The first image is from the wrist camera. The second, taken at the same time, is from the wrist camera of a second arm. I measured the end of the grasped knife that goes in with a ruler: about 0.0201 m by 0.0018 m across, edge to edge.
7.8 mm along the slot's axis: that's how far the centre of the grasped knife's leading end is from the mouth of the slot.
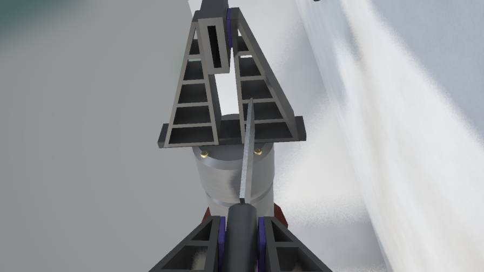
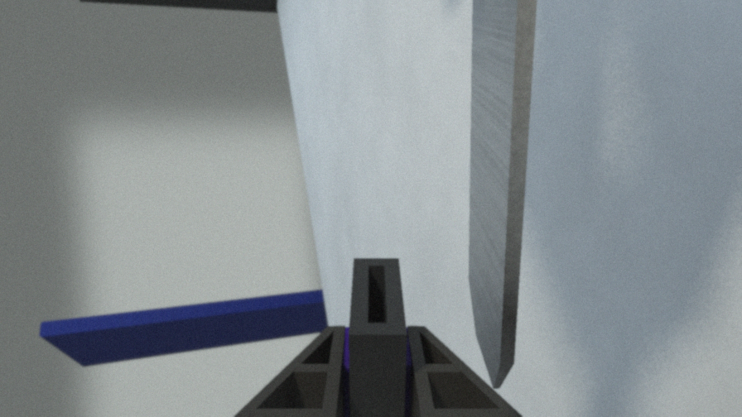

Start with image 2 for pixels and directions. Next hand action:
Tilt the grasped knife's rear end 3.8° right, pivoting on its tip. Move the grasped knife 19.7 mm left and 28.4 mm farther from the camera. Then push it straight in.
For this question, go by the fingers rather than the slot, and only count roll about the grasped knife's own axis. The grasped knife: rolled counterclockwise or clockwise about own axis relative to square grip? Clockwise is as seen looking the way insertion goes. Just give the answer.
counterclockwise
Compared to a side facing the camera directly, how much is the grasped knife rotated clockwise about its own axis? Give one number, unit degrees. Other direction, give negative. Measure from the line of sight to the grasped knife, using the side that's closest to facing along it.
-14.1
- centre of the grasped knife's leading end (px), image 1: (252, 106)
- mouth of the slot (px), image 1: (214, 47)
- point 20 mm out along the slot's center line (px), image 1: (211, 71)
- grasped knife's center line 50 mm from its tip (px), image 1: (246, 185)
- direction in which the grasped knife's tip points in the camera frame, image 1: [0.07, -0.71, 0.70]
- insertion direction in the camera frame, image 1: [0.01, -0.71, 0.71]
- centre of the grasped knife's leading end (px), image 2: (486, 359)
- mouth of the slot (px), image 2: (376, 291)
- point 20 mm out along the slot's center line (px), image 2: (377, 204)
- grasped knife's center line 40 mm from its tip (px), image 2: (496, 88)
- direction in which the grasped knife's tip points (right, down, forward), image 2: [0.07, 0.92, 0.40]
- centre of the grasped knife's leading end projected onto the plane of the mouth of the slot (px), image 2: (482, 400)
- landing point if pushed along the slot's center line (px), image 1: (252, 97)
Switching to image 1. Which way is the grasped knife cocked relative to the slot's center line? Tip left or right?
right
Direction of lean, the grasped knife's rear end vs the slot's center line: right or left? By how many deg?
left, 3.8°
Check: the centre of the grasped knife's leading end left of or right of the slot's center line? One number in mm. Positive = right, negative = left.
+19.9
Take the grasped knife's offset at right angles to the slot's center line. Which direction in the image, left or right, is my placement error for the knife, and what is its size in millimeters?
Right, 19.9 mm
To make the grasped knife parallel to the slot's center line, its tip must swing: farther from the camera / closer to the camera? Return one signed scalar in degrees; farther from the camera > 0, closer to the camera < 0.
+0.6
